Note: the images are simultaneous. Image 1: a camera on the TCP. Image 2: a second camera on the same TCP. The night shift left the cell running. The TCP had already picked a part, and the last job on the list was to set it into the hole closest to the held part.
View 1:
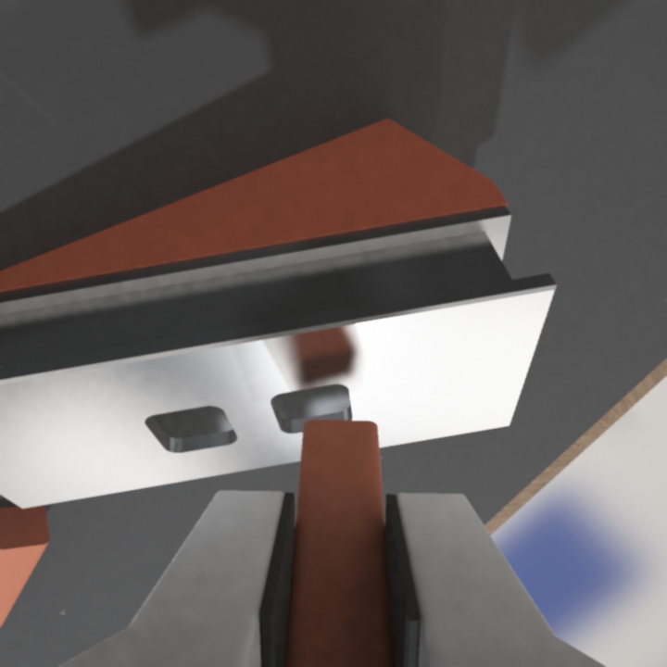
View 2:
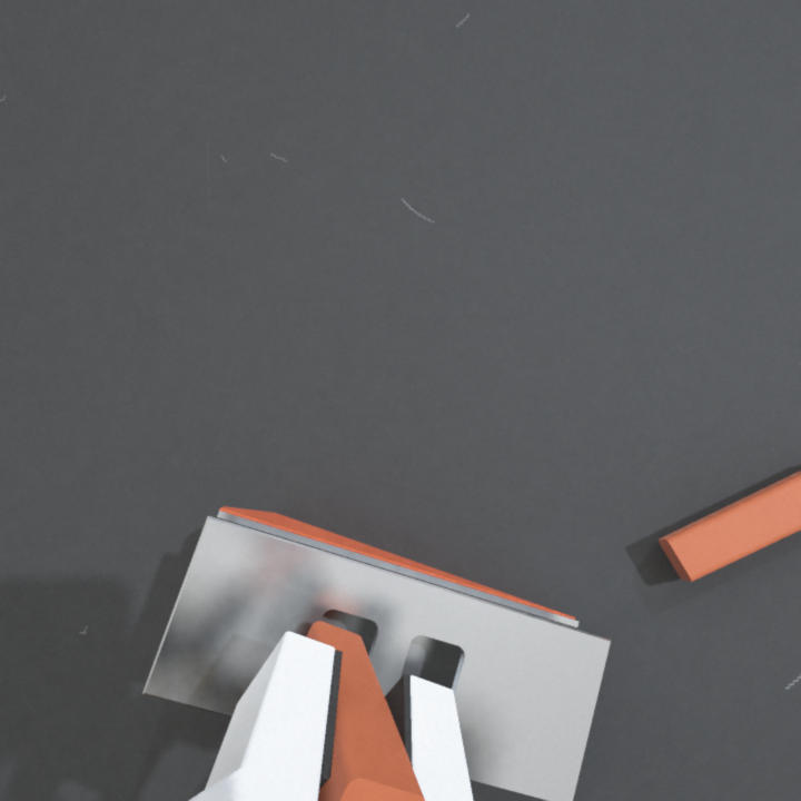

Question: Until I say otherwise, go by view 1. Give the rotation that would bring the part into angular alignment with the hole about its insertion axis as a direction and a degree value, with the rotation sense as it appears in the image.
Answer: anticlockwise 6 deg
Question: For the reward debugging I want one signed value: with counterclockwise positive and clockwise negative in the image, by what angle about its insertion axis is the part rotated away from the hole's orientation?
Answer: -6°
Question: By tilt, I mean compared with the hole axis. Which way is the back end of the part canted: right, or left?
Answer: It's canted left.
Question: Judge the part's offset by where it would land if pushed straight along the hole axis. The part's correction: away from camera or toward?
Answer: Away from the camera.
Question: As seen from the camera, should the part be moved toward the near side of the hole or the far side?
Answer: far
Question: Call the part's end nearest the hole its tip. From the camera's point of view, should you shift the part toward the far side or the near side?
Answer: The far side
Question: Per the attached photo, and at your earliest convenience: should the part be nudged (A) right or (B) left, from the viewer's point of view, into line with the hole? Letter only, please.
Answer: B
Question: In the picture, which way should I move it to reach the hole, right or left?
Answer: left
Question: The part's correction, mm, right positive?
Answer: -3.2 mm
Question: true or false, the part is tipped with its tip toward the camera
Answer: false
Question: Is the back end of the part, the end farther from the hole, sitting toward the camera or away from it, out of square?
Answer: Toward the camera
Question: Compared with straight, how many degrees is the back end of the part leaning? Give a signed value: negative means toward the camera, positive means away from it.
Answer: -7°
